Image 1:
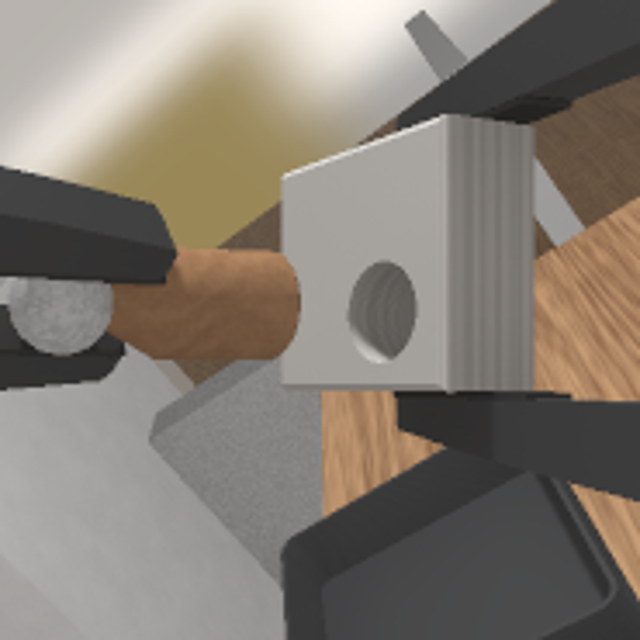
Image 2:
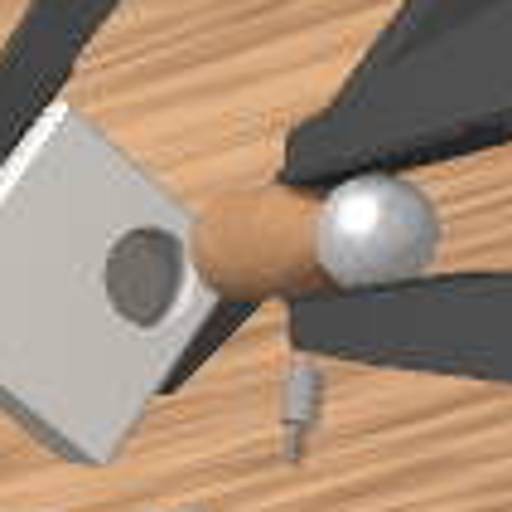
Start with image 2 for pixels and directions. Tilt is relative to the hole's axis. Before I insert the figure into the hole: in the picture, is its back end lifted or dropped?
Dropped
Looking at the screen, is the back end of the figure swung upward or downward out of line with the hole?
downward
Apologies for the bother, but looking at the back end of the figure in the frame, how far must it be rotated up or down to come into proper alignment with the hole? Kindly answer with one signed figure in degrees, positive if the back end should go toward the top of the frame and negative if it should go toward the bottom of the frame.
+2.7°
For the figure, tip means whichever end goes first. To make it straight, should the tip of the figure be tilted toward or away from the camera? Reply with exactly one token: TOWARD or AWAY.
TOWARD
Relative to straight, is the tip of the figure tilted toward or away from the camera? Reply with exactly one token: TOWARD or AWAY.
AWAY
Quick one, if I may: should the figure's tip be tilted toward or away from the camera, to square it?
Toward
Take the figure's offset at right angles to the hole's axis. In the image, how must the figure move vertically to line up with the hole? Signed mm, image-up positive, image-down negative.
-2 mm
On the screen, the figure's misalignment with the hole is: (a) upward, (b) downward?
(a) upward
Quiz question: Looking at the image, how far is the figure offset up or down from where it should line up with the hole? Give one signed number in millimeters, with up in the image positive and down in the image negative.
+2 mm
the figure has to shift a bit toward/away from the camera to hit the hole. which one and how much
toward, 2 mm
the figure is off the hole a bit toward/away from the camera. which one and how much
away, 2 mm
